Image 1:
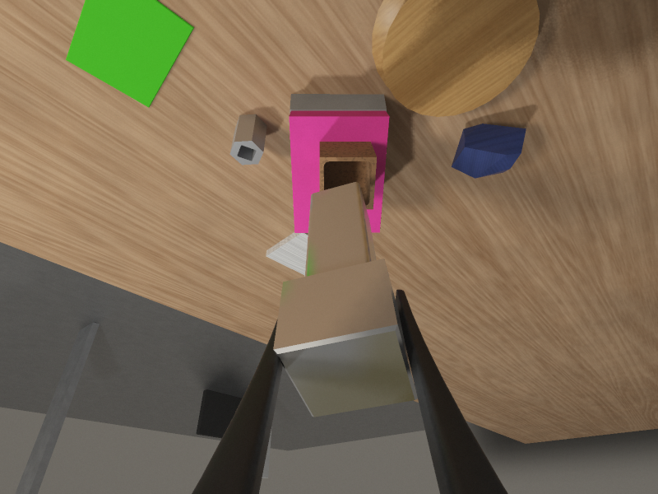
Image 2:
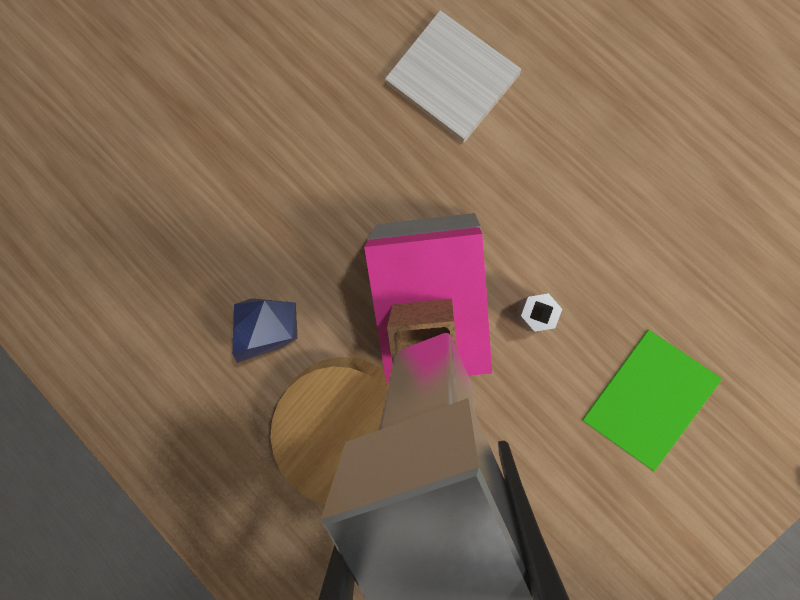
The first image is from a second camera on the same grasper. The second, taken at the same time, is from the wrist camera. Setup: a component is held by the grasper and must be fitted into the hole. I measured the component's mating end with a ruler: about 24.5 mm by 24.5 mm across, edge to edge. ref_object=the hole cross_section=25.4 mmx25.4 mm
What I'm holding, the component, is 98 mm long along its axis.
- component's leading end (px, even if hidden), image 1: (340, 208)
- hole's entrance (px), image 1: (347, 184)
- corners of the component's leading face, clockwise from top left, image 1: (311, 194), (357, 181), (369, 222), (325, 233)
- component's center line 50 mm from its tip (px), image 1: (344, 272)
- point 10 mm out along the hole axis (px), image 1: (348, 191)
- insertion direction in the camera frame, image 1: [-0.02, -0.51, 0.86]
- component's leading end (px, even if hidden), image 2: (432, 368)
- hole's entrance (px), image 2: (424, 354)
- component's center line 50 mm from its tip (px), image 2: (431, 435)
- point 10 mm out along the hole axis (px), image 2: (423, 365)
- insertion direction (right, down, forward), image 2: [0.07, -0.35, 0.94]
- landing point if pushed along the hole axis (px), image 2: (432, 345)
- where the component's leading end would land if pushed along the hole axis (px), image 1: (339, 191)

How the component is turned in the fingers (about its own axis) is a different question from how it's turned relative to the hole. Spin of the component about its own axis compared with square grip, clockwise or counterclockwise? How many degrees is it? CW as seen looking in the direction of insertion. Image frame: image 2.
counterclockwise, 17°

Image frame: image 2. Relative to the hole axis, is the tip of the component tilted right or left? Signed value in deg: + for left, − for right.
0

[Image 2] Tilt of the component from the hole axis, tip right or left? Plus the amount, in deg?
0°

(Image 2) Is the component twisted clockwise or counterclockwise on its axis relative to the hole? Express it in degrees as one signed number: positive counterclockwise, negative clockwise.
17

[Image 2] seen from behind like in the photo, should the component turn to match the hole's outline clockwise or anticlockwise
clockwise

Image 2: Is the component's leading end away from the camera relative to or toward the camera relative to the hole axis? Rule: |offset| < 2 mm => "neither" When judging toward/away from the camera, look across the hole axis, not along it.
toward

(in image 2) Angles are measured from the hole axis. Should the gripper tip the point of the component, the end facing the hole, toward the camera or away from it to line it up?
Toward the camera

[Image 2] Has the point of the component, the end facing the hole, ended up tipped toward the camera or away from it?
Away from it

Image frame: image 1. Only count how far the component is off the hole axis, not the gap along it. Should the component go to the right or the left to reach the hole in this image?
The right
